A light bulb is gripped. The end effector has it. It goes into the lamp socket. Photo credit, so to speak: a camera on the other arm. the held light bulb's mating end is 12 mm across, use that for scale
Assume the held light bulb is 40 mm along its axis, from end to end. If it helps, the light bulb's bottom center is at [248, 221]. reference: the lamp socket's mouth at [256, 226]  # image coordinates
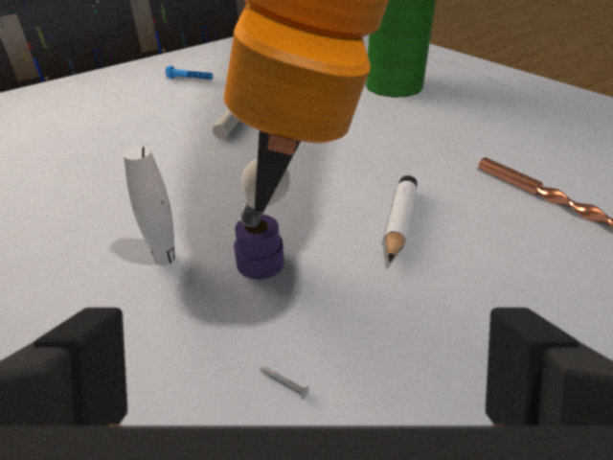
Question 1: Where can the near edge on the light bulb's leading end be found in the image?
[249, 226]

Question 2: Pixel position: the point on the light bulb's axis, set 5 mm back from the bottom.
[251, 214]

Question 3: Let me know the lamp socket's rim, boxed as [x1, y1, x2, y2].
[244, 219, 268, 233]

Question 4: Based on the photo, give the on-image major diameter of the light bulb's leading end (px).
20 px

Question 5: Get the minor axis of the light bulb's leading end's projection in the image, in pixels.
9 px

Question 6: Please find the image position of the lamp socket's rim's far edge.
[255, 219]

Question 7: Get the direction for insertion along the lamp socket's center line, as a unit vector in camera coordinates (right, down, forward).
[0.02, 0.78, 0.62]

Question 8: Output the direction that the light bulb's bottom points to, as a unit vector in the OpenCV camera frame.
[-0.41, 0.80, 0.44]

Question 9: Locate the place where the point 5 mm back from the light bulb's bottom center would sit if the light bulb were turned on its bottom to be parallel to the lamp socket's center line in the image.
[247, 214]

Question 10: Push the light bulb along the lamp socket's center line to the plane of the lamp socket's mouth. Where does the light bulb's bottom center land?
[249, 226]

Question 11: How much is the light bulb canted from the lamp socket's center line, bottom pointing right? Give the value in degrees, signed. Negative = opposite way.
-26.1

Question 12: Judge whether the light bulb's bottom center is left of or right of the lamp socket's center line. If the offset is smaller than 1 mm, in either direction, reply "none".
left

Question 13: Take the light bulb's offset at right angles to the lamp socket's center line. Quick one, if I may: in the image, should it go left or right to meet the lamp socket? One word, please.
right

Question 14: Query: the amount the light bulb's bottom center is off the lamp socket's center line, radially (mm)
4.4 mm

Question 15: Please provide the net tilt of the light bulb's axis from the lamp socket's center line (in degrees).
26.6°
